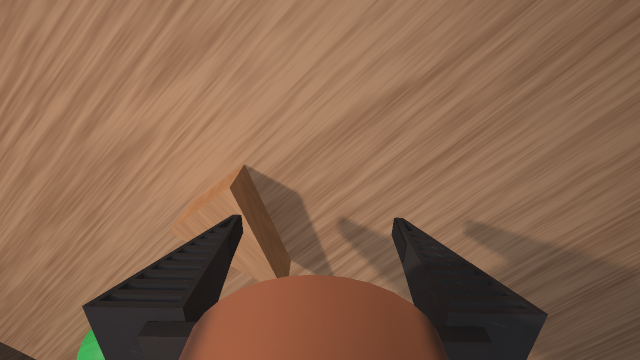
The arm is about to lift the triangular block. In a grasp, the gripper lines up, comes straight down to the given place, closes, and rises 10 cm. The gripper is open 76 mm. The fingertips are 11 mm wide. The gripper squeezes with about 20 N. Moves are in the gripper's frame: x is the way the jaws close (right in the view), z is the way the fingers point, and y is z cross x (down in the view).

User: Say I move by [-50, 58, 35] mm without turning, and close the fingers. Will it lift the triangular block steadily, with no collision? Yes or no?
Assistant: Yes

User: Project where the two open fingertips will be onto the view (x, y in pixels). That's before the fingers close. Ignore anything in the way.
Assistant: [189, 264] and [299, 266]

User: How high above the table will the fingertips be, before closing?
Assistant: 18 mm

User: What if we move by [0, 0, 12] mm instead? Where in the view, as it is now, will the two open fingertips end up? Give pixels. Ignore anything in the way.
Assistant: [247, 211] and [387, 214]
